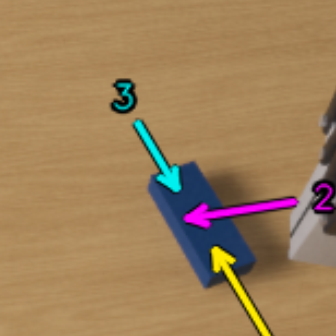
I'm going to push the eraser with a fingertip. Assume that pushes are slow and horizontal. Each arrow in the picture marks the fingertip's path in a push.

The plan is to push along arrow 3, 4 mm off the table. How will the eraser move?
It slides along with almost no turn.

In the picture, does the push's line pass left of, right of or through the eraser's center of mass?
Through it

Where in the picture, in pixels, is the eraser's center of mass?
(199, 223)

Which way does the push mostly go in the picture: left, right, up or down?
down
